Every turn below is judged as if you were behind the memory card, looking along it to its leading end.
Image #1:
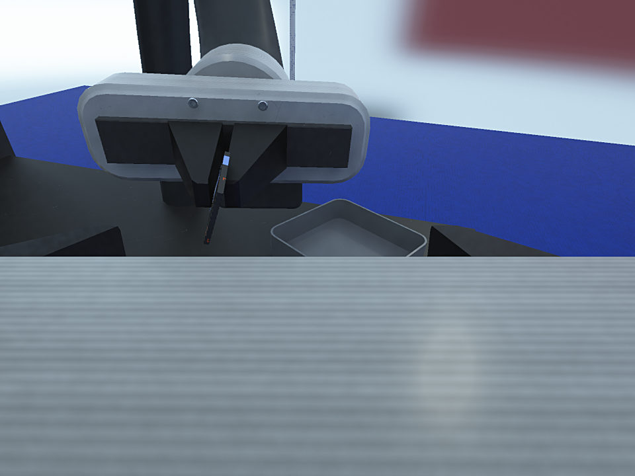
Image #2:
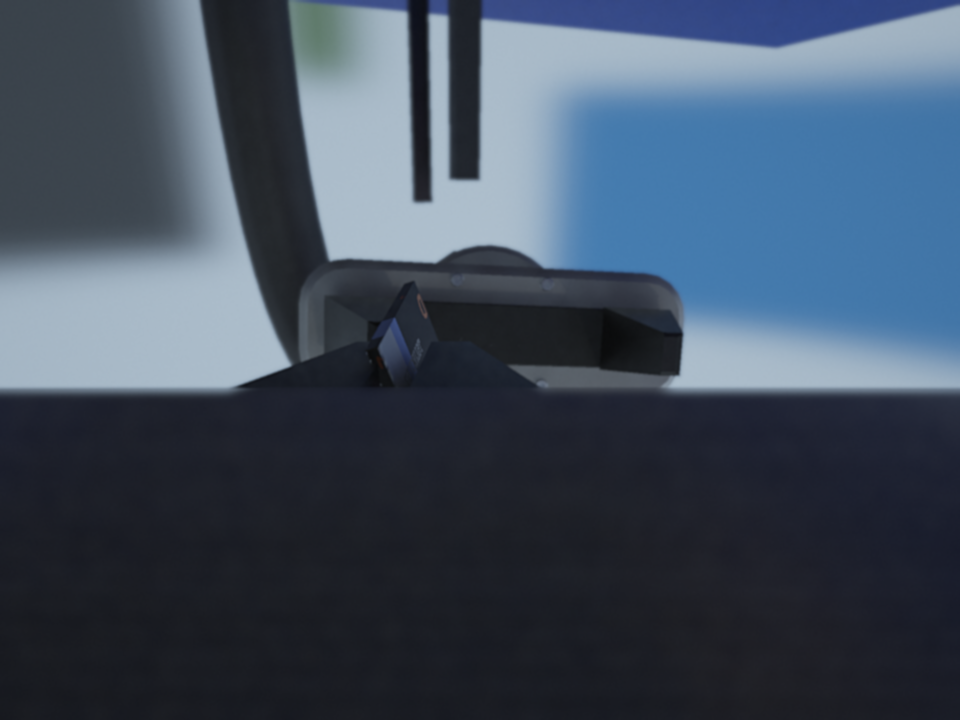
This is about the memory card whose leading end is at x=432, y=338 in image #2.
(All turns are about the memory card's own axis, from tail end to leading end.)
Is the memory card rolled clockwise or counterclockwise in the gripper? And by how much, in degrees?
counterclockwise, 18.0°
